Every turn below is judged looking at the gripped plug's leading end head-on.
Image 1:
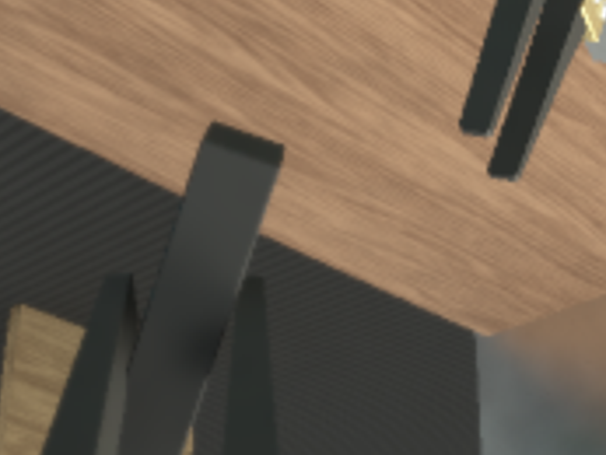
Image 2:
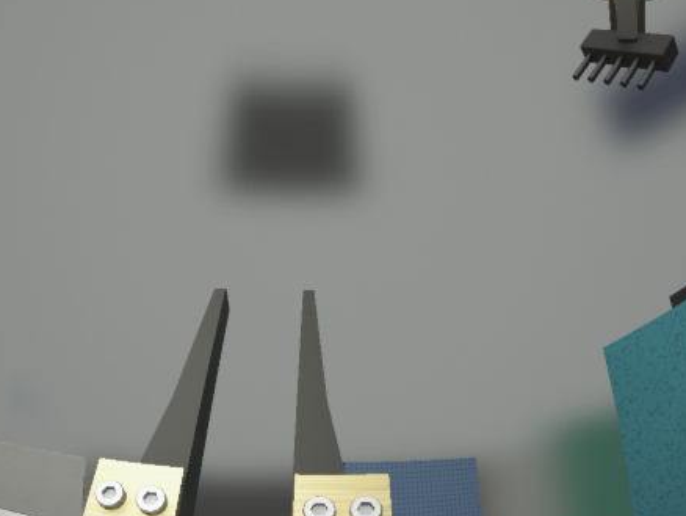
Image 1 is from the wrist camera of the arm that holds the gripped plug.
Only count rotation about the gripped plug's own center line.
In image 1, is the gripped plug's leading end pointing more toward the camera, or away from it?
Away
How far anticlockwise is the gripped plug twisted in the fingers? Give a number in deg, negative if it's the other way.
19
